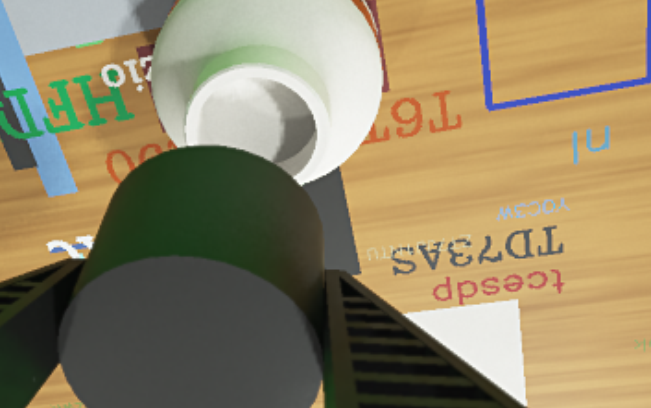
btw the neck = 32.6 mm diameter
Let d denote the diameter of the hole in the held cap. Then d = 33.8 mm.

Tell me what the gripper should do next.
Move the held cap 4 mm right and 2 mm away from the camera. Then slide it straight on.
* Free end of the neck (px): [256, 134]
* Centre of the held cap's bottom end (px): [213, 241]
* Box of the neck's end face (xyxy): [185, 67, 327, 196]
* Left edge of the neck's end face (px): [186, 120]
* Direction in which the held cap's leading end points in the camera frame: [0.08, -0.57, 0.82]
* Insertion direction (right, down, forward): [0.10, -0.56, 0.82]
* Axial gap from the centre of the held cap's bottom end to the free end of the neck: 47 mm
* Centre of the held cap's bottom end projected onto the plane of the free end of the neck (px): [240, 122]
